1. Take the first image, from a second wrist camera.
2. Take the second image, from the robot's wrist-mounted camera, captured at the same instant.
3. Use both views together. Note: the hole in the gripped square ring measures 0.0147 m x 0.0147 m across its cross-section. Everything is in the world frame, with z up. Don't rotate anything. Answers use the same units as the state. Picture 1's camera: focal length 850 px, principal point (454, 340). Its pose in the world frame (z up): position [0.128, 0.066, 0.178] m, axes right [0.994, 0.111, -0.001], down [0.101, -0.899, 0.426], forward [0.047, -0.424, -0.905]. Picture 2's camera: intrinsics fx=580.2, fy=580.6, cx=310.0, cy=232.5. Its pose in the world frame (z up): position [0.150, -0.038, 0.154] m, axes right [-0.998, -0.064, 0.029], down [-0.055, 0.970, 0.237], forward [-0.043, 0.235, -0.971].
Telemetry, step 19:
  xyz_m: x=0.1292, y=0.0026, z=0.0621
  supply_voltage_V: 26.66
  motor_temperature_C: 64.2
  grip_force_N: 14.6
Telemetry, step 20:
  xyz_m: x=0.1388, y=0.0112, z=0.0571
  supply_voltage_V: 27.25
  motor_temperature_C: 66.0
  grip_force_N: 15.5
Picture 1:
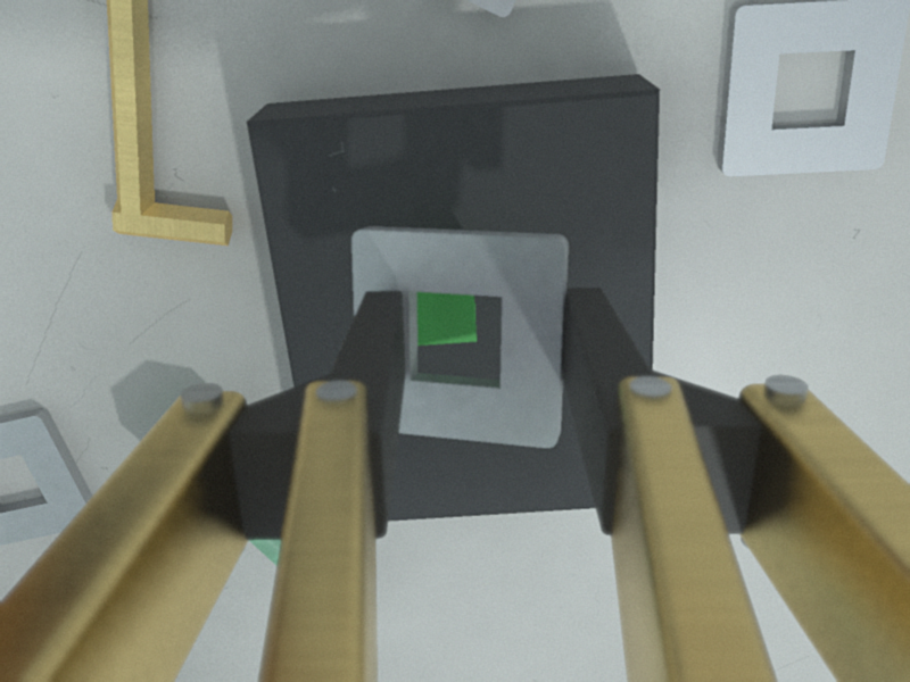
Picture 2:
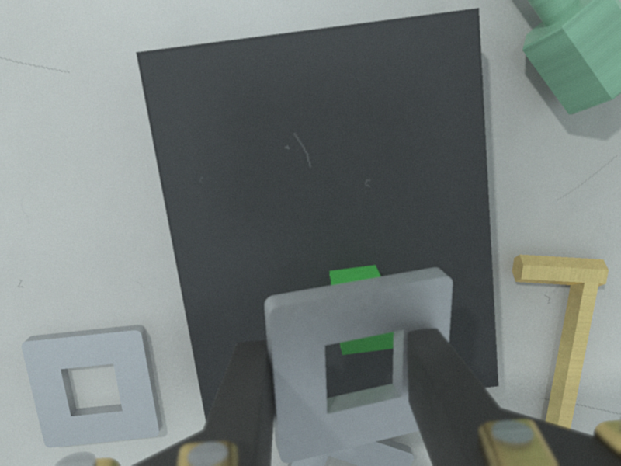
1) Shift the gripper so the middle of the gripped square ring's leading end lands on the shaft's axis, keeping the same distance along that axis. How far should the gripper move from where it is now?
x=-0.0030, y=-0.0020, z=0.0000

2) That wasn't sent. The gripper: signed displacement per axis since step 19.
x=0.0096, y=0.0086, z=-0.0050

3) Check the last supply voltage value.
27.25 V

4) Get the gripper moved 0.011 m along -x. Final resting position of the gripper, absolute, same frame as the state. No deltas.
x=0.1278, y=0.0112, z=0.0571
